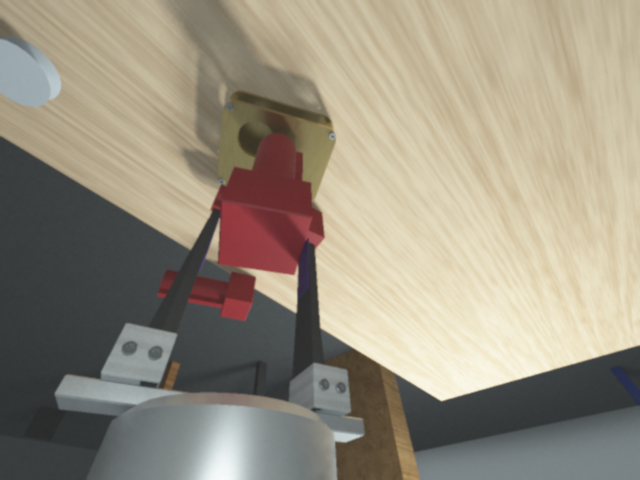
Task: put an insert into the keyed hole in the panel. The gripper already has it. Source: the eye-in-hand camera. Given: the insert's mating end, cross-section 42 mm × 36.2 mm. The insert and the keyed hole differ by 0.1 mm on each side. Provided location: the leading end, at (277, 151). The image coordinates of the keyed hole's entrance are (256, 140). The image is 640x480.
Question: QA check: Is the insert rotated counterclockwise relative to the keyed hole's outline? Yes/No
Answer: Yes
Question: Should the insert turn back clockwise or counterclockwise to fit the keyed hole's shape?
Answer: clockwise
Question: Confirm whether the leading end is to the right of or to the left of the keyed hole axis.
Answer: right
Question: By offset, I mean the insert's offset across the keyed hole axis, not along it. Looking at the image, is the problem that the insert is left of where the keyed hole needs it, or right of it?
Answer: It's right of it.
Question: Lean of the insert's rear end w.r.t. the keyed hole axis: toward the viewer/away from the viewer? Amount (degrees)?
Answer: 1° toward
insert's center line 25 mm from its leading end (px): (275, 163)
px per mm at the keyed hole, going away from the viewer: 1.0
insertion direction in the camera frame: [-0.03, -0.66, 0.75]
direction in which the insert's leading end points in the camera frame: [-0.02, -0.64, 0.77]
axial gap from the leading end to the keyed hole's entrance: 11.0 mm
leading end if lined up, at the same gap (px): (255, 145)
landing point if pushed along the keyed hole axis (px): (278, 147)
